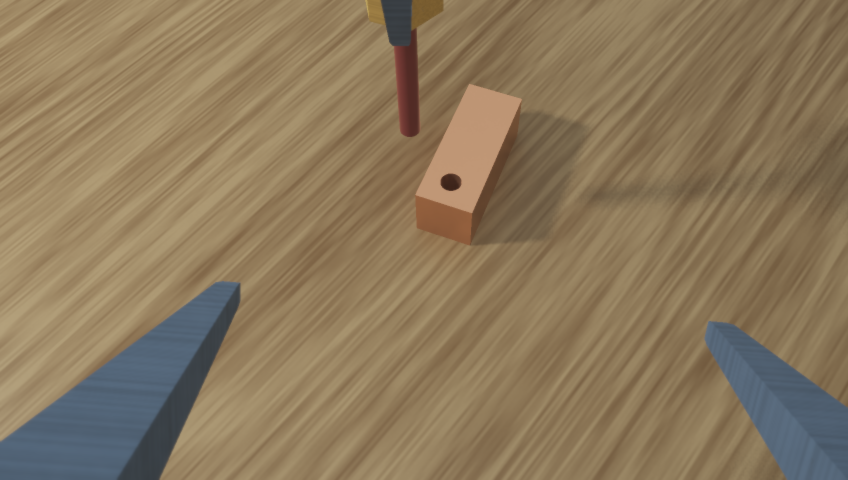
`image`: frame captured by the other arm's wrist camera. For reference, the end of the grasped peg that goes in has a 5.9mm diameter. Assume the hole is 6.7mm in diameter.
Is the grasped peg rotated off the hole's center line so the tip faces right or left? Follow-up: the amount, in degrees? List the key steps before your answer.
Tip at (410, 128)
30 mm back along its center line: (406, 54)
If it were straight, that would be at (406, 53)
The difference has a component of 0.2 px left
At about 3.96 px/mm, that's 0.2 / 3.96 = 0.1 mm
Its rear end leans asin(0.1 / 30) = 0° that way
Answer: 0°
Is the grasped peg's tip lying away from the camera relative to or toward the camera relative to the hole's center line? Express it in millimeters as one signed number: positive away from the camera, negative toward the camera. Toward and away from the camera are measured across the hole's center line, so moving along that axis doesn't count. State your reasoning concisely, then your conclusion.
Tip at (410, 128), hole at (451, 182)
Gap along the axis ≈ 25.5 mm
Pushed straight in, it lands at (412, 180)
Its miss has a component of 2.3 px away from the camera
Scale that way ≈ 2.64 px/mm
Offset = 2.3 / 2.64 = 0.9 mm
Answer: +0.9
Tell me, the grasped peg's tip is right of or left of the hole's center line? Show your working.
Tip at (410, 128), hole at (451, 182)
Gap along the axis ≈ 25.5 mm
Pushed straight in, it lands at (412, 180)
Its miss has a component of 38.2 px left
Scale that way ≈ 3.22 px/mm
Offset = 38.2 / 3.22 = 11.9 mm
Answer: left
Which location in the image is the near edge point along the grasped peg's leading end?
(410, 137)
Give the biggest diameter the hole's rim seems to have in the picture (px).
21 px
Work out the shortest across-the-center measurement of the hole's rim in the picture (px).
17 px
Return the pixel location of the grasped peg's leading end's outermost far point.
(410, 120)
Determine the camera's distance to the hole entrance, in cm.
25.2 cm
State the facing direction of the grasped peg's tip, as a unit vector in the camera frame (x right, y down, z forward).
[0.02, 0.50, 0.86]
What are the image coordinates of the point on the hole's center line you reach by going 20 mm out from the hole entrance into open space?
(451, 142)
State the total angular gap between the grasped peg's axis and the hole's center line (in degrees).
1°
